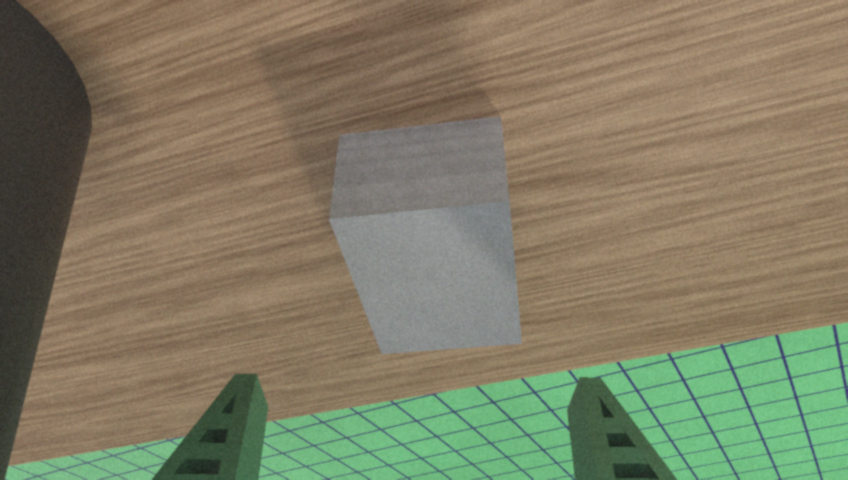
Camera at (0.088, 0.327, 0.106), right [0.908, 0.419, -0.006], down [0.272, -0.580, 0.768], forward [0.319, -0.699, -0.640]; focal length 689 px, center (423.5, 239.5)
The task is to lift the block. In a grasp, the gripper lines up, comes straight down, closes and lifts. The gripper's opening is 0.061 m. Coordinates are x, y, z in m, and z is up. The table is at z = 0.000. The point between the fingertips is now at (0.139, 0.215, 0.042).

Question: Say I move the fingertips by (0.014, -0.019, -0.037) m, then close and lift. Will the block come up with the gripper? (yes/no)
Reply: no

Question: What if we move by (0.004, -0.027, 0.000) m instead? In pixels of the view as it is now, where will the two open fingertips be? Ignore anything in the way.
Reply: (249, 445) and (519, 448)

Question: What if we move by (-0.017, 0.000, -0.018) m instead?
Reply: (196, 296) and (493, 299)

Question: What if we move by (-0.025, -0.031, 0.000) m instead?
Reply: (114, 428) and (396, 431)

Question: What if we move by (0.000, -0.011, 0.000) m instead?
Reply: (249, 413) and (542, 416)
